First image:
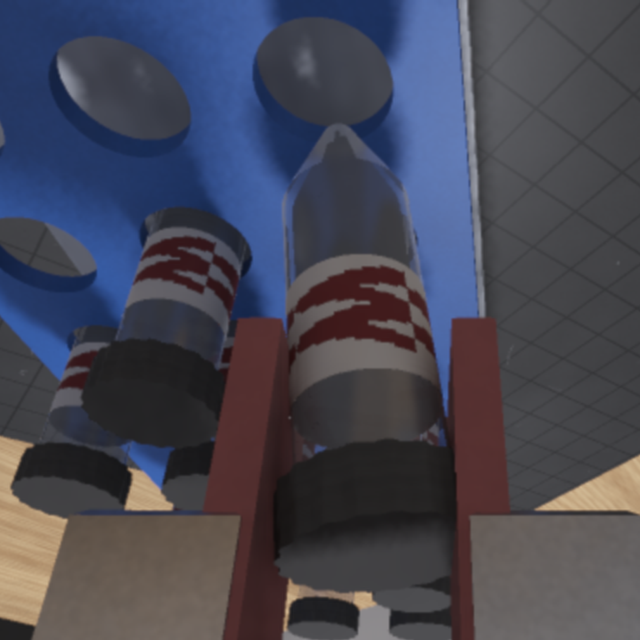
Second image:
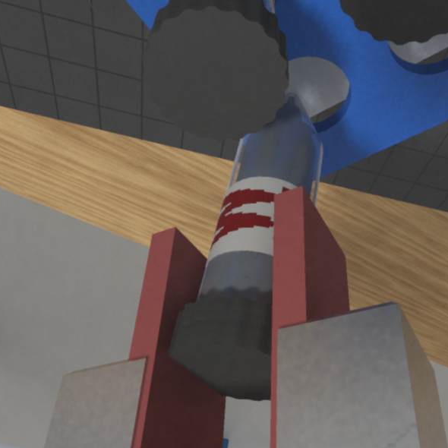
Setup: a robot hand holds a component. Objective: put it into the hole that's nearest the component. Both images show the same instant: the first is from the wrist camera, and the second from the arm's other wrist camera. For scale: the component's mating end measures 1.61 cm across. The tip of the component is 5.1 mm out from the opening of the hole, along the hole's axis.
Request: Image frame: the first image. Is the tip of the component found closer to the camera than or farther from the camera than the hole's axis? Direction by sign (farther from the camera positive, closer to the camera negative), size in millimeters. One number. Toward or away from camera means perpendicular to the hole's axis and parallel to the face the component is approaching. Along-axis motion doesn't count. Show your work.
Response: The first image: leading end at x=338, y=136, hole at x=323, y=86
The second image: leading end at x=291, y=100, hole at x=307, y=98
Let g be the gap along the axis, d the offset away from the first image's camera, and s the offset to the right in the first image
s ≈ 3.1 mm
In the first image it looks 5.7 mm out along the axis: 0.58 g + 0.81 d - 0.02 s = 5.7
In the second image it looks 0.2 mm out along the axis: 0.55 g - 0.83 d + 0.07 s = 0.2
Solving: g = 5.1 mm, d = 3.4 mm
Answer: 3.4

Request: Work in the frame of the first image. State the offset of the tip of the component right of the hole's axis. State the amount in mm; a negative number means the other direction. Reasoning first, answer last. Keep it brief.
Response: Leading end at x=338, y=136, hole at x=323, y=86
Gap along the axis ≈ 5.1 mm
Pushed straight in, it lands at x=341, y=112
Its miss has a component of 22.5 px right
Scale that way ≈ 7.36 px/mm
Offset = 22.5 / 7.36 = 3.1 mm
Answer: 3.1

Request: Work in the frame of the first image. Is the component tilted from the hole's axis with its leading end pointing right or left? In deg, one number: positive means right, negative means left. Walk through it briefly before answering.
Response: Leading end at x=338, y=136
50 mm back along its center line: x=372, y=454
If it were straight, that would be at x=289, y=458
The difference has a component of 79.7 px right
At about 9.85 px/mm, that's 79.7 / 9.85 = 8.1 mm
Its rear end leans asin(8.1 / 50) = 9° that way, so its leading end points left
Answer: -9

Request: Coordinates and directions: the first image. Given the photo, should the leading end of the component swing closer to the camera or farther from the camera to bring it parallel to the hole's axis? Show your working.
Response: If it were straight, the component would be seen about 39° from end-on
It's seen about 37° from end-on
Its rear end leans 39 - 37 = 2° closer to the camera, so its leading end points farther from the camera
Answer: closer

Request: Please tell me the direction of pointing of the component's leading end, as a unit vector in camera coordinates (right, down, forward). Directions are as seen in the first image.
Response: [-0.12, -0.84, 0.52]

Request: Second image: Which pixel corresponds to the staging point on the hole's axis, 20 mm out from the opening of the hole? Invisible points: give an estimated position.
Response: x=311, y=157

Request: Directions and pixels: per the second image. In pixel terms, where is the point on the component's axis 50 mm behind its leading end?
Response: x=249, y=307

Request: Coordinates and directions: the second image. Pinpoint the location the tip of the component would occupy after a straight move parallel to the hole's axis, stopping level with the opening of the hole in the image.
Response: x=290, y=87

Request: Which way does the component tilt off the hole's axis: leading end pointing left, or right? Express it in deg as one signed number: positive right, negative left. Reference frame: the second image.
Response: 9

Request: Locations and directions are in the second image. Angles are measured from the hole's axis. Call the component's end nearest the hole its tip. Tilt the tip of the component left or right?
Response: Left
